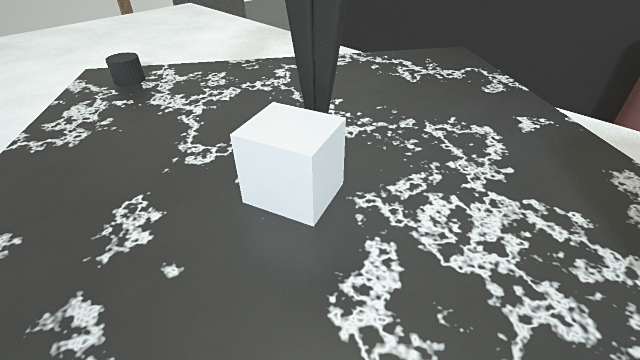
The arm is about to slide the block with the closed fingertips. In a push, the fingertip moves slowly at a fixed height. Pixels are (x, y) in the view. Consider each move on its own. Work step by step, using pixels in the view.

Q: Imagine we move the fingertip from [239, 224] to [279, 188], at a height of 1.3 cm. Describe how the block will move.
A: Center of mass: [292, 161]
The line of the push goes through the center of mass.
That leaves almost no lever to turn it.
Answer: It slides along with almost no turn.

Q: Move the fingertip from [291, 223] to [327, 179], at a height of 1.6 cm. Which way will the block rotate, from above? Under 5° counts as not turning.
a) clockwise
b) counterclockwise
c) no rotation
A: Center of mass: [292, 161]
Looking along the push, its line passes 2.1 cm right of the center of mass.
Pushing on the right turns it counterclockwise.
Answer: b

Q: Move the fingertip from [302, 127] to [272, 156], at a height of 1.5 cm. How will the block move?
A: Center of mass: [292, 161]
Looking along the push, its line passes 1.8 cm right of the center of mass.
Pushing on the right turns it counterclockwise.
Answer: It slides, and turns counterclockwise by about 20° (seen from above).

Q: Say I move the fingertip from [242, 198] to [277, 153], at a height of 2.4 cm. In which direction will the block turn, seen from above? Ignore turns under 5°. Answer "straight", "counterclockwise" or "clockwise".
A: Center of mass: [292, 161]
Looking along the push, its line passes 0.9 cm left of the center of mass.
Pushing on the left turns it clockwise.
Answer: clockwise

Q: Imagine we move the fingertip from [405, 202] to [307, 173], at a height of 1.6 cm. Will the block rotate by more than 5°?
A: Center of mass: [292, 161]
Looking along the push, its line passes 0.1 cm right of the center of mass.
That leaves almost no lever to turn it.
Answer: No.

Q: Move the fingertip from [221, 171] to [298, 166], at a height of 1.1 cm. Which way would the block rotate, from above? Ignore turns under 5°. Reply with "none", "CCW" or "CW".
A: Center of mass: [292, 161]
Looking along the push, its line passes 1.1 cm left of the center of mass.
Pushing on the left turns it clockwise.
Answer: CW
